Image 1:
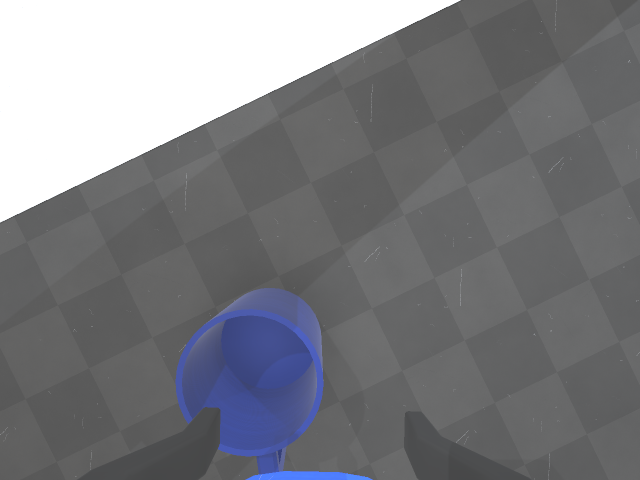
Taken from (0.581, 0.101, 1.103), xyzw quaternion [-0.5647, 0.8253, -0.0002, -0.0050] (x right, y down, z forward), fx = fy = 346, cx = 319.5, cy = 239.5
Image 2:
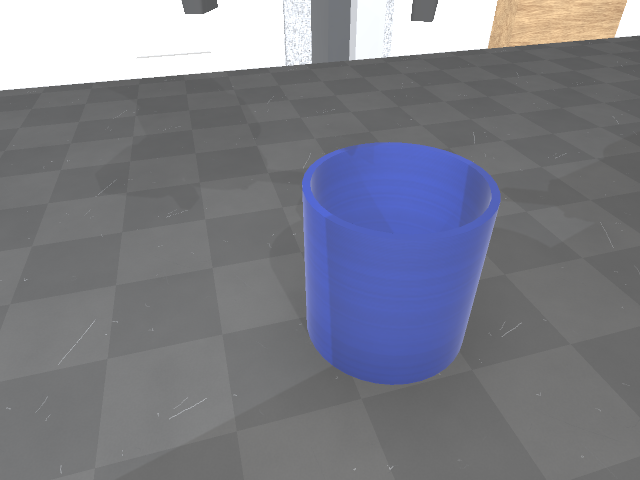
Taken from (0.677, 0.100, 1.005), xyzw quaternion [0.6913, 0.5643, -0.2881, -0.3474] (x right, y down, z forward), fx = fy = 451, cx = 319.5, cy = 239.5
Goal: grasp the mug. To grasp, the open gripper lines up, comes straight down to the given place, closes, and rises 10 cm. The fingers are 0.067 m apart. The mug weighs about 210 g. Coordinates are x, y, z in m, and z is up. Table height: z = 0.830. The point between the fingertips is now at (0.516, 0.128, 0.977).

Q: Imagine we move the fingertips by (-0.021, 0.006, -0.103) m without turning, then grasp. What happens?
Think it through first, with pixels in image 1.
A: Open fingertips: (267, 374) and (368, 376)
Their height above the table: 0.045 m
Way in: clear.
The fingers overlap it by 0.037 m from their tips.
Width at the pads: 0.006 m
Once gripped, the pads press on it head-on.
Weight: about 210 g
Center of mass: (264, 362), 0.037 m horizontally from the middle of where it's gripped
The pads can hold that.
Answer: It's held firmly, and lifts cleanly.

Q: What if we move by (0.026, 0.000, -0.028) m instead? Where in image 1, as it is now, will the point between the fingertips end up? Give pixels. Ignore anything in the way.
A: (291, 339)

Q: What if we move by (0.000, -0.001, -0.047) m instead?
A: (315, 376)

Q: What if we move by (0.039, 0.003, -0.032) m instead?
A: (275, 313)

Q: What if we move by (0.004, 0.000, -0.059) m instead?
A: (311, 361)

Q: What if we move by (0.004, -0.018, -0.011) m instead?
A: (351, 387)

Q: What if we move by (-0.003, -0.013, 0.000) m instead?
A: (347, 424)
